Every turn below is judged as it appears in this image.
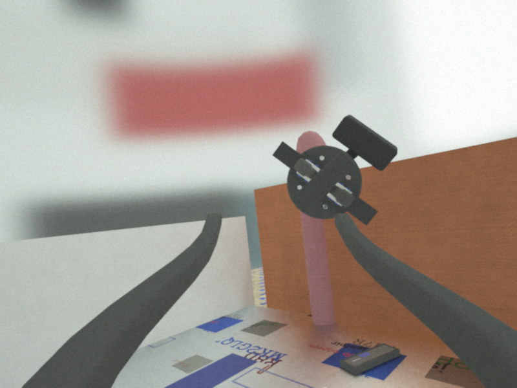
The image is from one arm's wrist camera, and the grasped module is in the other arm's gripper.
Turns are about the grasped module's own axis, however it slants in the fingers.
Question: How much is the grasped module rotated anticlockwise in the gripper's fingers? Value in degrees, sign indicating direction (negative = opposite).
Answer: -10
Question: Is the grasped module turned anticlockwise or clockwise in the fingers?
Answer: clockwise
